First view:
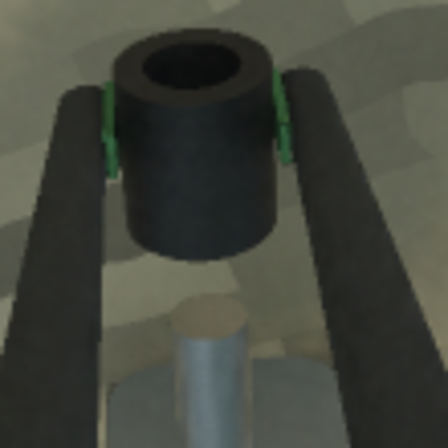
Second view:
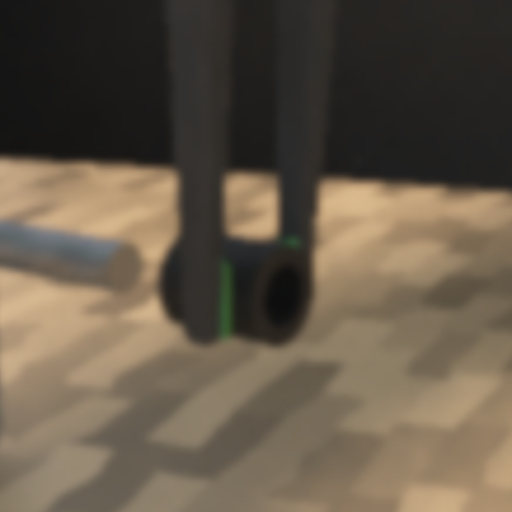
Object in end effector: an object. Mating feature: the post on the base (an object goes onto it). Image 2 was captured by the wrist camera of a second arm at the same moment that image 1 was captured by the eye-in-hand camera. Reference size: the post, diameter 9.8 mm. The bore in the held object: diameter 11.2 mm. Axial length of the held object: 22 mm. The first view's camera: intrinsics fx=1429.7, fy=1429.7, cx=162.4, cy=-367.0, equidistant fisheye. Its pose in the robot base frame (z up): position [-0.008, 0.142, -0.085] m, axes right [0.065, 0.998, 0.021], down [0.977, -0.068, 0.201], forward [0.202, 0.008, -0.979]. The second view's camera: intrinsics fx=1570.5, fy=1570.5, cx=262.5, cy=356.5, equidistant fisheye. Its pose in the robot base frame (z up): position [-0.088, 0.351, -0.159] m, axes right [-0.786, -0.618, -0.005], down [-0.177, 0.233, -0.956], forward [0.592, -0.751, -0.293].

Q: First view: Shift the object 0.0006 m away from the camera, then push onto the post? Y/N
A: Yes. It's already straight, so go ahead.
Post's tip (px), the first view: (208, 316)
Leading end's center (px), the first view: (202, 219)
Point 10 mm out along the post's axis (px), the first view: (204, 254)
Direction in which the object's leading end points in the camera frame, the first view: [0.06, 0.98, 0.20]
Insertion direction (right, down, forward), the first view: [0.06, 0.98, 0.20]
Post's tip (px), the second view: (125, 268)
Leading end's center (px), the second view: (189, 277)
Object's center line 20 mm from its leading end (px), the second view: (276, 294)
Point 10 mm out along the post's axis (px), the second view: (165, 275)
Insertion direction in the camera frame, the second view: [-0.79, -0.18, 0.59]
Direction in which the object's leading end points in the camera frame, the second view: [-0.79, -0.18, 0.59]
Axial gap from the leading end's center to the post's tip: 0.0159 m
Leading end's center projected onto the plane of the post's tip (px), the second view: (125, 265)
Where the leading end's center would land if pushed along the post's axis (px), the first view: (208, 319)

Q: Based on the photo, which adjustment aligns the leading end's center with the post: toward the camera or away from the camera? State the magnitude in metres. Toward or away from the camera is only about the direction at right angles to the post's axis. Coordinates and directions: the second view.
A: Away, 0.0002 m
